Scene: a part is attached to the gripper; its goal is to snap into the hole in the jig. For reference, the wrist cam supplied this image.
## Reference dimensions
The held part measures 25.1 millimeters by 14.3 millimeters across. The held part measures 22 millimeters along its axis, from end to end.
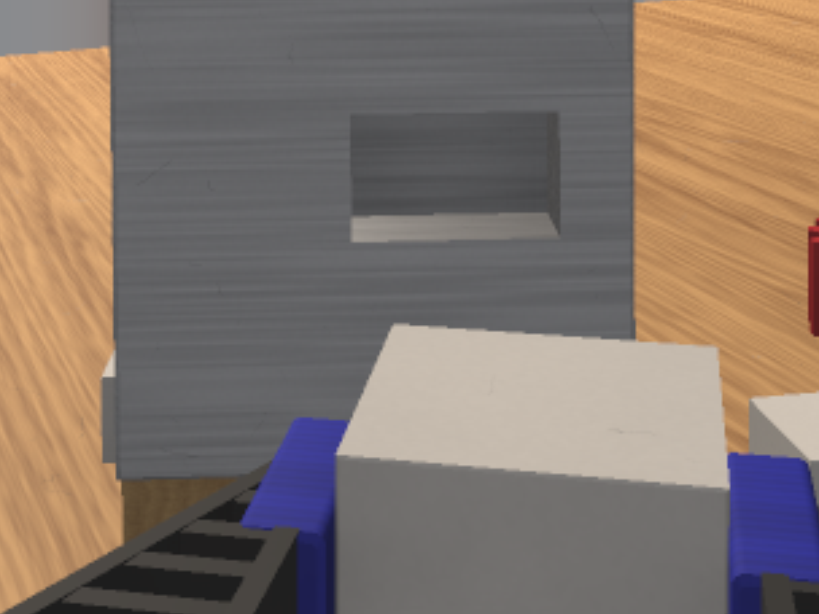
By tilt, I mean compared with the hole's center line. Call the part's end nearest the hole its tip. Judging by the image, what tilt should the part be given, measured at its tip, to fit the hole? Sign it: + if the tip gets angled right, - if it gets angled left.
-12°
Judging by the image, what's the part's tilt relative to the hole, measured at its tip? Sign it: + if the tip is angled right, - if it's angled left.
12°
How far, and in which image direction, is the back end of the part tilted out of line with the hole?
12° to the left
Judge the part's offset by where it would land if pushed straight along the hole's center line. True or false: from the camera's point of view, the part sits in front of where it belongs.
True
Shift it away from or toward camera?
Away
